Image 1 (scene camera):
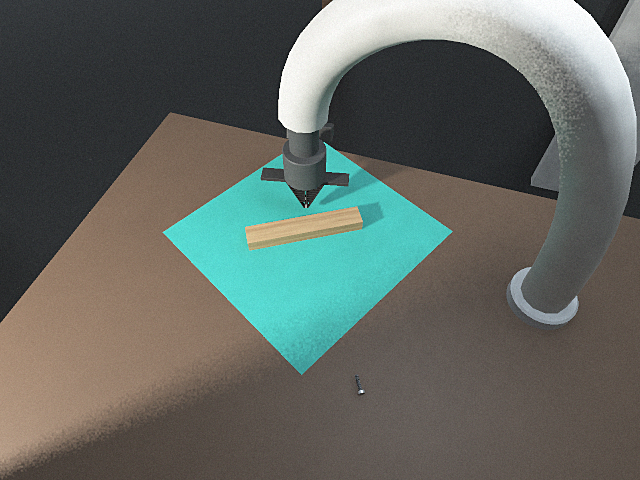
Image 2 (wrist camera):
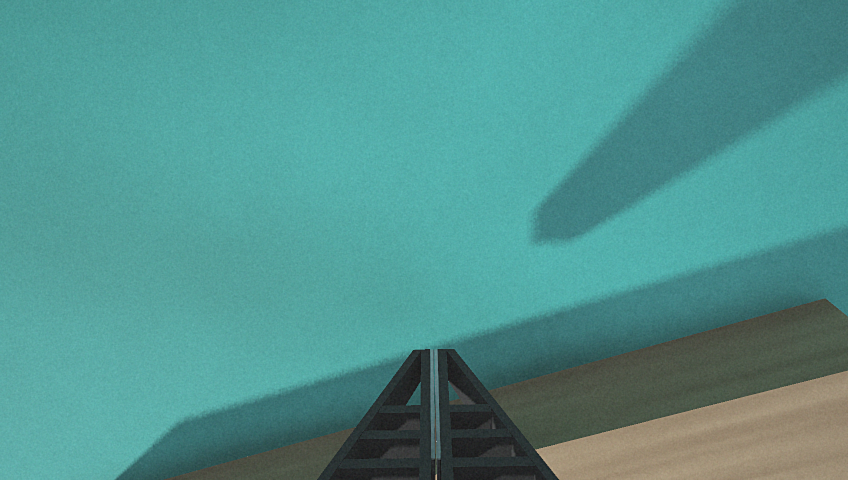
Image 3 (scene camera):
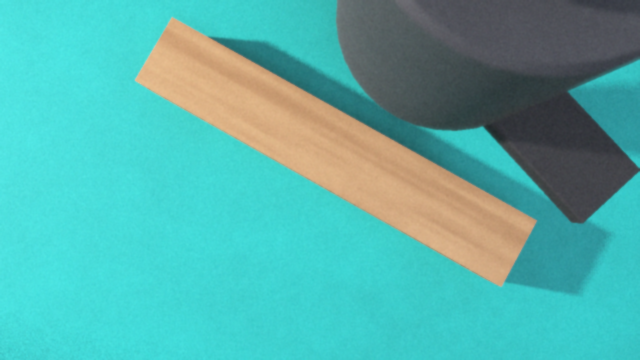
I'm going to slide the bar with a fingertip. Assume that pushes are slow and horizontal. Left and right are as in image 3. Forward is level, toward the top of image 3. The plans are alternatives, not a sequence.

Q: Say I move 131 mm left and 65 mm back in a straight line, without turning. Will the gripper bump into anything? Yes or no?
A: Yes

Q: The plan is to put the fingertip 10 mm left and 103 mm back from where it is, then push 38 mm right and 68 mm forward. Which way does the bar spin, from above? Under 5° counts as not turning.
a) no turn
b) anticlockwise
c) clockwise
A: b

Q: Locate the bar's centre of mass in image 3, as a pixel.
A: (333, 152)
